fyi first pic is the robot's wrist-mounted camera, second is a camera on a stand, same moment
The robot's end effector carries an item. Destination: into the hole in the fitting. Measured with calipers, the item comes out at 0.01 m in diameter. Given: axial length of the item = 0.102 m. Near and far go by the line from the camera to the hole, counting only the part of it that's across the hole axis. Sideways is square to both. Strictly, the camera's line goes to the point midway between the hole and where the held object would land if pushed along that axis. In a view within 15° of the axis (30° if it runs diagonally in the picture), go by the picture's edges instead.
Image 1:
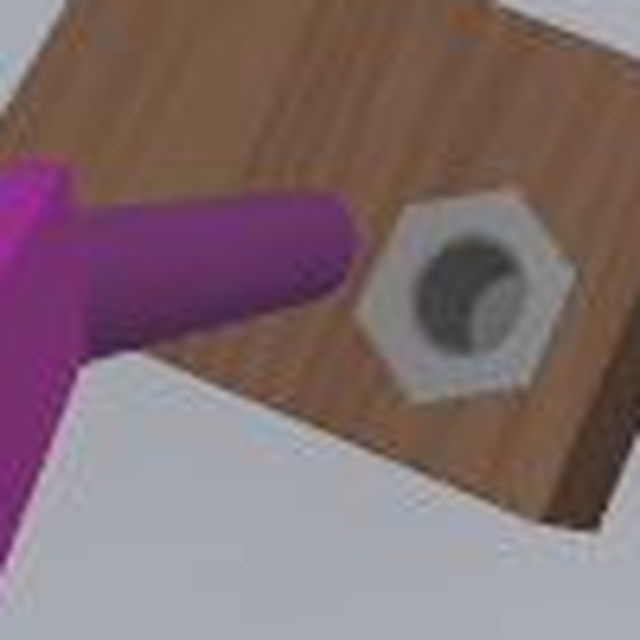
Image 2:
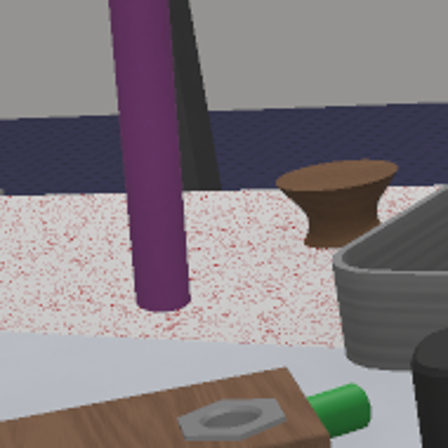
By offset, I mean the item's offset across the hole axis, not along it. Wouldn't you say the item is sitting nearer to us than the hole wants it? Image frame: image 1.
No
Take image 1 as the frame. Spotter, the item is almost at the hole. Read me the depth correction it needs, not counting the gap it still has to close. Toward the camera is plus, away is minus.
+8.4 mm
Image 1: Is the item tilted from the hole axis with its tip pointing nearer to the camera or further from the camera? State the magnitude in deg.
6° further
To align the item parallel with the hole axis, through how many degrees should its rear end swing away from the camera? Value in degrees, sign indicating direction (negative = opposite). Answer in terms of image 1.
+6
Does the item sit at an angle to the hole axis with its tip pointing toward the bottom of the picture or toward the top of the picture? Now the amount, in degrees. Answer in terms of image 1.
10° up
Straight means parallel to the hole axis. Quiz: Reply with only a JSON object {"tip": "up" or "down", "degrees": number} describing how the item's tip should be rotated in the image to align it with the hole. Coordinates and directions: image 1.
{"tip": "down", "degrees": 10}
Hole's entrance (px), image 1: (466, 294)
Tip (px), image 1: (301, 245)
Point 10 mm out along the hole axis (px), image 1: (441, 280)
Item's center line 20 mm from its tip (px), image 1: (221, 260)
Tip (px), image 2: (163, 300)
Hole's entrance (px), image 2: (230, 416)
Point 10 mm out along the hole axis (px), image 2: (222, 367)
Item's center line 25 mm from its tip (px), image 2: (152, 172)
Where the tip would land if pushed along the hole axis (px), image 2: (187, 429)
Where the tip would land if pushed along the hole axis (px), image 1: (378, 285)
